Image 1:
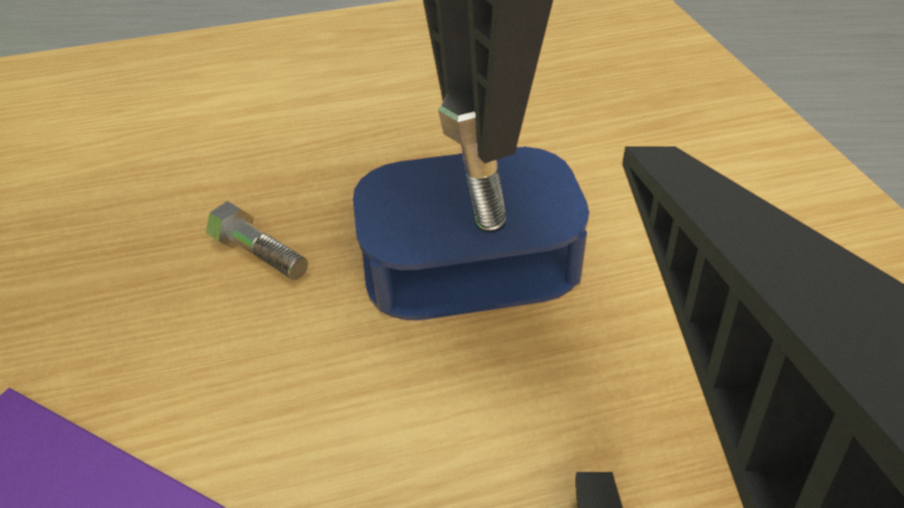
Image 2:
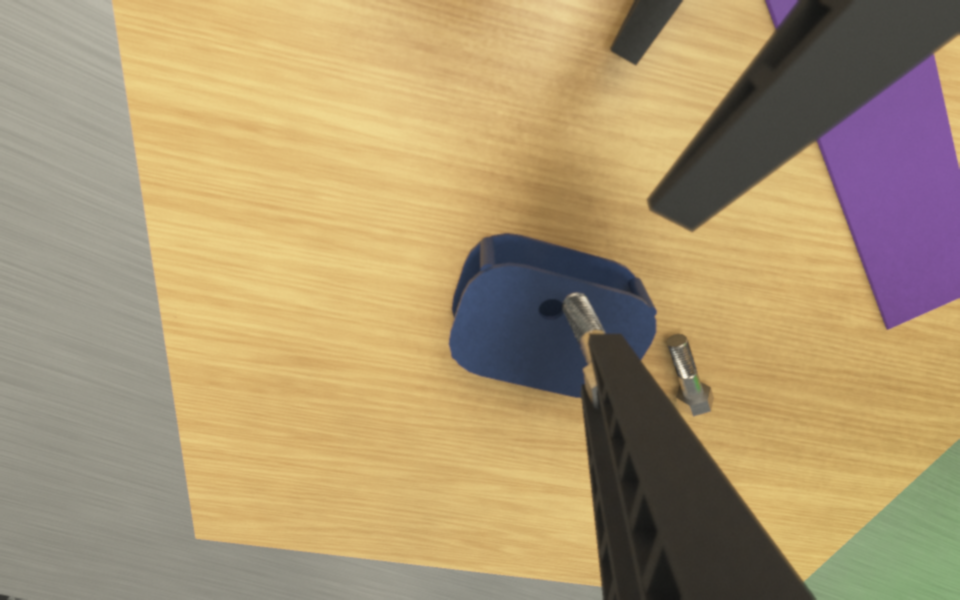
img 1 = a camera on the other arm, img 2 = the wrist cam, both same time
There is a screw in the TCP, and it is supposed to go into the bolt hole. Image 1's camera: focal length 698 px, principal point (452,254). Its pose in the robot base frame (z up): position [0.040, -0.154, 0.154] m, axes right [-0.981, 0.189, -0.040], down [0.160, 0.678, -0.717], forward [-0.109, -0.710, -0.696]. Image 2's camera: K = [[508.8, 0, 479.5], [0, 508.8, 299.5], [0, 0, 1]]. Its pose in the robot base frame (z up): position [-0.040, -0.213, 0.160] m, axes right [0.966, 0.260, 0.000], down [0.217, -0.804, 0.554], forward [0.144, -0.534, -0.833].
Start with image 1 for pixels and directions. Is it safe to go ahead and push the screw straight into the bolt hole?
No. Tilt the screw's tail end 8° to the right and 2° further from the camera, pivoting on its tip. Shift the screw 10.8 mm further from the camera. Then slide it straight in.

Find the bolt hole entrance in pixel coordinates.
(490,222)

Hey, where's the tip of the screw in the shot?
(491,220)

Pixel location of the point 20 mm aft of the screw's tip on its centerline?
(480,160)

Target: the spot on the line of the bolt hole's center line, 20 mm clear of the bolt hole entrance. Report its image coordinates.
(490,165)

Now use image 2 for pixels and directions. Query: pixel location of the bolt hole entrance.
(551,309)

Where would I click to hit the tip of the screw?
(574,303)

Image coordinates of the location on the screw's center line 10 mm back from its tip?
(584,323)

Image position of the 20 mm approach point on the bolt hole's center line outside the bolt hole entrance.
(559,348)

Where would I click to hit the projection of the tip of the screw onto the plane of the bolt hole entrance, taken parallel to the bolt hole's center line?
(569,284)

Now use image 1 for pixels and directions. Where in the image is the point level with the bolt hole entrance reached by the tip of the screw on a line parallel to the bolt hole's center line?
(491,249)
